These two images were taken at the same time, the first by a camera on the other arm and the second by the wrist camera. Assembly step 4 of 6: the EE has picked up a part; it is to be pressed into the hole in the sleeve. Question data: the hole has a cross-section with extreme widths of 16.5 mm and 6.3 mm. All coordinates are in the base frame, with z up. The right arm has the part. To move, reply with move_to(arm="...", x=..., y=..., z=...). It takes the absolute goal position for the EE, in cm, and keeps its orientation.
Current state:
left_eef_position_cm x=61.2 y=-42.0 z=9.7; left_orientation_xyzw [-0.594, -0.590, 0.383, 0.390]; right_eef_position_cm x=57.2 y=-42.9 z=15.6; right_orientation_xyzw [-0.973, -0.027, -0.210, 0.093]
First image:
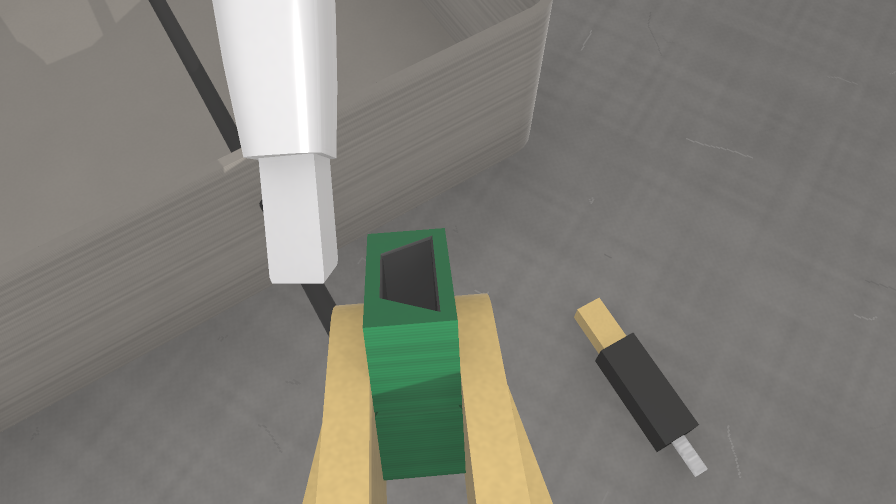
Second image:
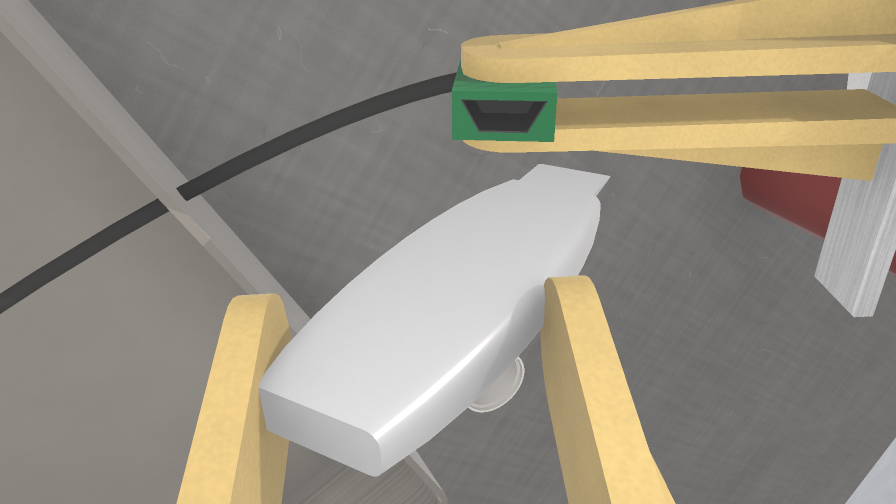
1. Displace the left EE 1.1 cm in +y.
move_to(arm="left", x=61.2, y=-40.9, z=9.7)

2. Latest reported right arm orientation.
[-0.973, -0.027, -0.210, 0.093]
